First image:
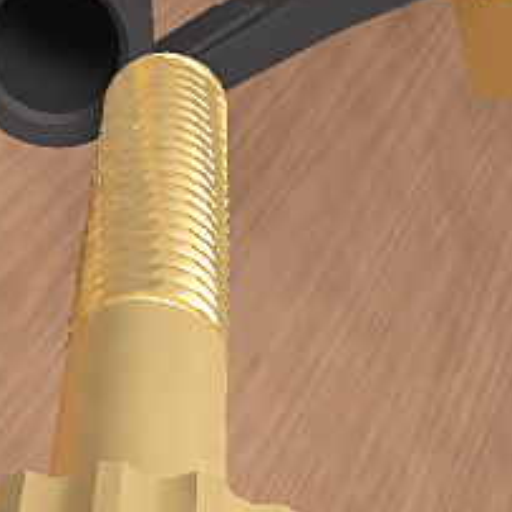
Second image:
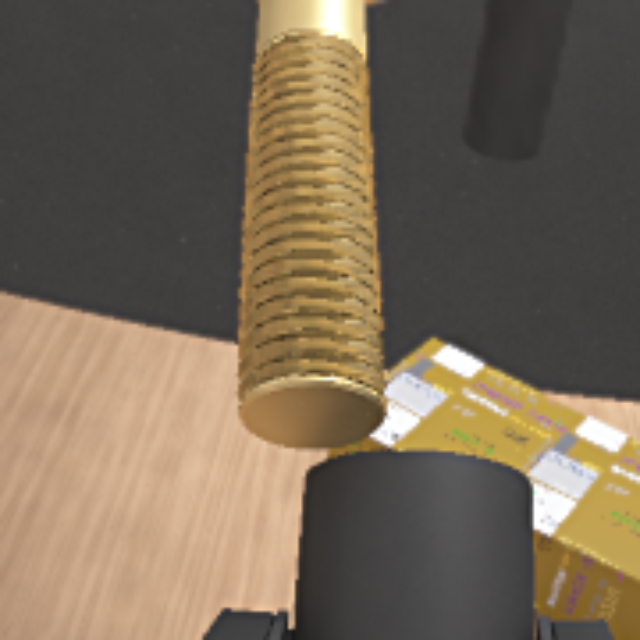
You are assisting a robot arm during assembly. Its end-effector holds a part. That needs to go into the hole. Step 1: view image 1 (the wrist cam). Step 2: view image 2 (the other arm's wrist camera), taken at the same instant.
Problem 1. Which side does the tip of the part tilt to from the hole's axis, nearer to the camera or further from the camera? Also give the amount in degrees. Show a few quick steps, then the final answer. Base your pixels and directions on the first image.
Tip at [165, 109]
50 mm back along its center line: [147, 346]
If it were straight, that would be at [171, 283]
The difference has a component of 67.1 px further from the camera
At about 9.33 px/mm, that's 67.1 / 9.33 = 7.2 mm
Its tail end leans asin(7.2 / 50) = 8° that way, so its tip points nearer to the camera
Answer: Nearer, 8°
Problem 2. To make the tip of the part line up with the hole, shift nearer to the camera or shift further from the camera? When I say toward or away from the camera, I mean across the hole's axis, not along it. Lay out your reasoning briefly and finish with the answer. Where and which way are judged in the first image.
The first image: tip at [165, 109], hole at [53, 50]
The second image: tip at [312, 419], hole at [418, 488]
Let g be the gap along the axis, d the offset away from the first image's camera, and s the offset to the right in the first image
s ≈ 14.6 mm
In the first image it looks 3.6 mm out along the axis: 0.29 g + 0.95 d - 0.14 s = 3.6
In the second image it looks 6.6 mm out along the axis: 0.95 g - 0.14 d + 0.28 s = 6.6
Solving: g = 3.4 mm, d = 4.9 mm
Answer: Nearer
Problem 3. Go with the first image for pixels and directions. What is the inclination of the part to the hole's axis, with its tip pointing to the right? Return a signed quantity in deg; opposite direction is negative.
2
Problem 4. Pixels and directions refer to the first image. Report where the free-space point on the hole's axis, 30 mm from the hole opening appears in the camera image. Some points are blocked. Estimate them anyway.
[36, 133]
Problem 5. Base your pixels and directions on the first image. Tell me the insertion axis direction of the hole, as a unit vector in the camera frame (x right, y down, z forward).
[-0.01, -0.56, 0.83]
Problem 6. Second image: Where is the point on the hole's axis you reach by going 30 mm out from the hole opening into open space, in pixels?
[426, 260]
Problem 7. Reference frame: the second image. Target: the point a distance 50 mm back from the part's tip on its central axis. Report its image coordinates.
[310, 86]
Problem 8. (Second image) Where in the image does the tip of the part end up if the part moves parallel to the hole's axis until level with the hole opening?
[310, 449]
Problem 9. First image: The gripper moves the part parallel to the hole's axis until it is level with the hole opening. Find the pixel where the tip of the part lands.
[165, 100]
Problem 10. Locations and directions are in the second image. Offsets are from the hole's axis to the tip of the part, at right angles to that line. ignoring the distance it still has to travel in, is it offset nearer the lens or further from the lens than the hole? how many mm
nearer the lens, 10.1 mm
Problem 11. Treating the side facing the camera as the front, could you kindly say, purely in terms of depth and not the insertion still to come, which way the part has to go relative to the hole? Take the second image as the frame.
Toward the back
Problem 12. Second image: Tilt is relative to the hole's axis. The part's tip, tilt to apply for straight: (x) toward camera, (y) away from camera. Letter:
y
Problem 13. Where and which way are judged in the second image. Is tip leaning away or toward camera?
toward
